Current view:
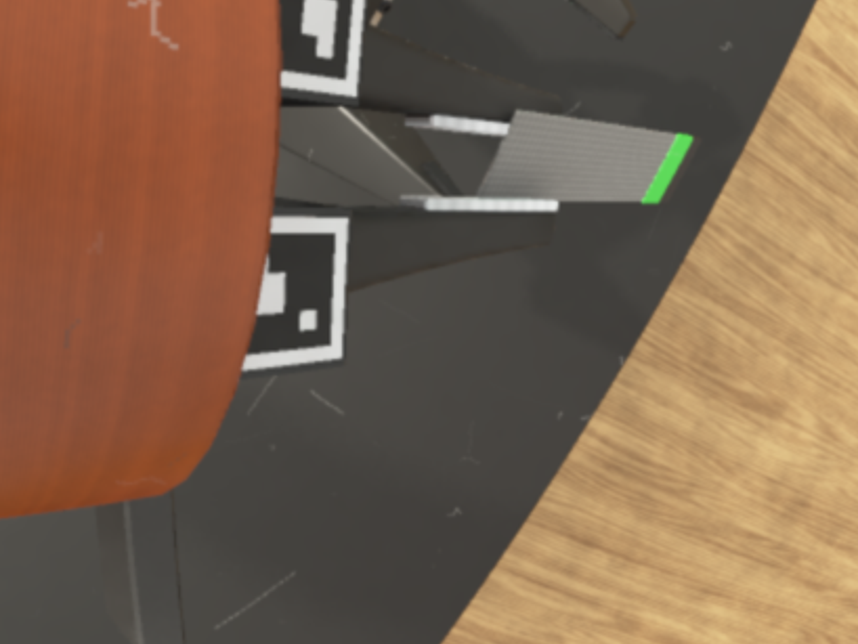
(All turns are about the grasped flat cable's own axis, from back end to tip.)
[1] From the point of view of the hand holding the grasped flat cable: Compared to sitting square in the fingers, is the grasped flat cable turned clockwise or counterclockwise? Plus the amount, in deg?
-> 29° clockwise
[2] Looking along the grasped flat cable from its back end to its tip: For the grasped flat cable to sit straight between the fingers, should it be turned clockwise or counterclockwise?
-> counterclockwise
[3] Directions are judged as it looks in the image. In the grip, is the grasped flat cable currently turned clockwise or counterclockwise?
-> clockwise
